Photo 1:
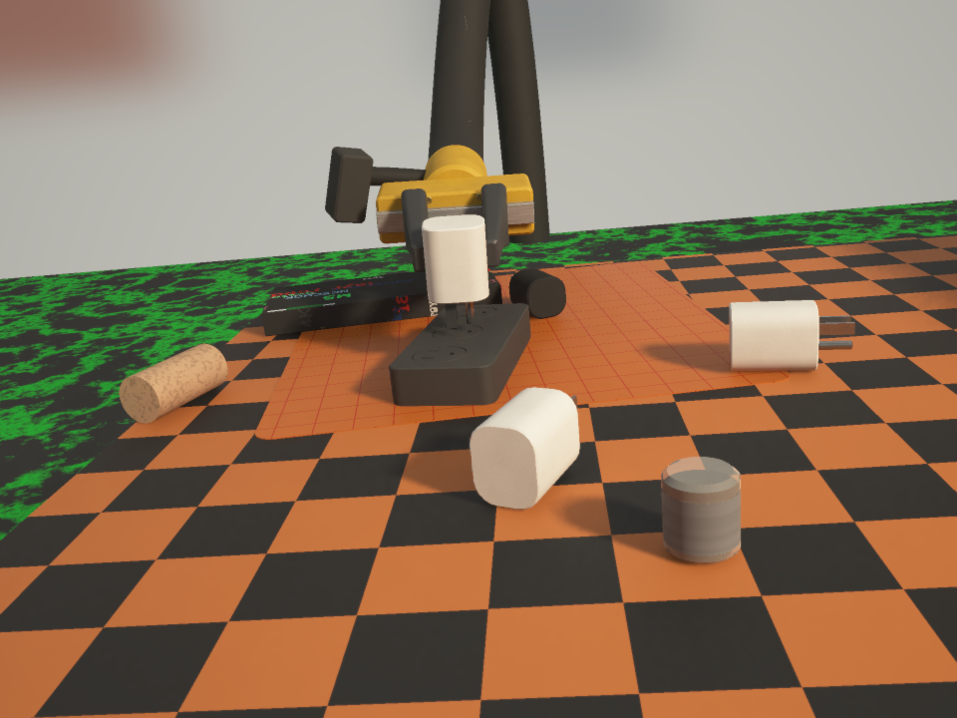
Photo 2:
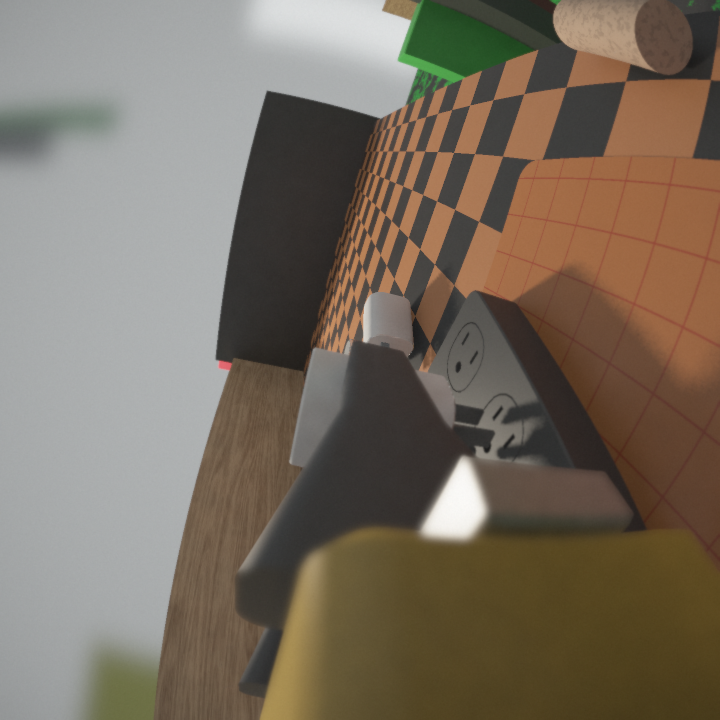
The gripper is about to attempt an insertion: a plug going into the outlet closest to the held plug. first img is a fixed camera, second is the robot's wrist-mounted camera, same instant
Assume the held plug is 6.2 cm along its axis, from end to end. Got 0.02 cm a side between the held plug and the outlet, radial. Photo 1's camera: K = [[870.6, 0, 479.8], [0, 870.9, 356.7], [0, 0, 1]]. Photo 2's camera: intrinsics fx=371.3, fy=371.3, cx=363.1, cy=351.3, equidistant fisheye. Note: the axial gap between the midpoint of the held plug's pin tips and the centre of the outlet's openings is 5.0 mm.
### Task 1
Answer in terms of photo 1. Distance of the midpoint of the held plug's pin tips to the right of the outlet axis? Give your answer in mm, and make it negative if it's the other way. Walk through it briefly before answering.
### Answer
Tip at [460, 323], outlet at [457, 331]
Gap along the axis ≈ 5.0 mm
Pushed straight in, it lands at [461, 331]
Its miss has a component of 4.1 px to the right
Scale that way ≈ 1.67 px/mm
Offset = 4.1 / 1.67 = 2.5 mm
Answer: 2.5

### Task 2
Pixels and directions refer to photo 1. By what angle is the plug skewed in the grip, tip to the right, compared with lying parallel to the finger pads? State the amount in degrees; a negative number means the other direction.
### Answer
0

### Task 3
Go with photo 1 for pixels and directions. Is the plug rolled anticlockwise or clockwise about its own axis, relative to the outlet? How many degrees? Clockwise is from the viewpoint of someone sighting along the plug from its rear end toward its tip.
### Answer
13 degrees anticlockwise

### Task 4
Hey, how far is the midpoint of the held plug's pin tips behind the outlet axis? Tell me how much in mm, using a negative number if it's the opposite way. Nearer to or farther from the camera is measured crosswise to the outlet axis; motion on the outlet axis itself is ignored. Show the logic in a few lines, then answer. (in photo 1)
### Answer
Photo 1: tip at [460, 323], outlet at [457, 331]
Photo 2: tip at [480, 439], outlet at [495, 436]
Let g be the gap along the axis, d the offset away from photo 1's camera, and s the offset to the right in photo 1
s ≈ 2.5 mm
In photo 1 it looks 4.7 mm out along the axis: 0.96 g + 0.27 d = 4.7
In photo 2 it looks 5.2 mm out along the axis: 0.81 g - 0.5 d + 0.32 s = 5.2
Solving: g = 5.1 mm, d = -0.6 mm
Answer: -0.6

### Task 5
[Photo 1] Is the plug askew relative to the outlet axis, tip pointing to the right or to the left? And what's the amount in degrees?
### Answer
1 degree left

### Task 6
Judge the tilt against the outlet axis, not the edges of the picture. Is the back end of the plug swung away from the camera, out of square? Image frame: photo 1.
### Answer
No

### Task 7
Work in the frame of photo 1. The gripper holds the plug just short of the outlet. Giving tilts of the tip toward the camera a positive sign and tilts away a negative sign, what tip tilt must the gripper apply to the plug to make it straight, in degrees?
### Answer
+7°
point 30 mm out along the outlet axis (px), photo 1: [452, 283]
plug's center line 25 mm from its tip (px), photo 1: [457, 284]
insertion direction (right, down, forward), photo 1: [0.09, 0.95, 0.30]
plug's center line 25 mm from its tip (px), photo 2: [413, 428]
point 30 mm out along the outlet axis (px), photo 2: [419, 427]
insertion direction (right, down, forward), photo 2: [0.95, 0.19, 0.24]
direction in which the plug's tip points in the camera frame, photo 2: [0.97, 0.22, 0.12]
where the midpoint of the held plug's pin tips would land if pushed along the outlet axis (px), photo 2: [491, 440]

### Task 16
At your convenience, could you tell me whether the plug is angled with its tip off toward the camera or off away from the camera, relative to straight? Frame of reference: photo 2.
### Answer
Toward
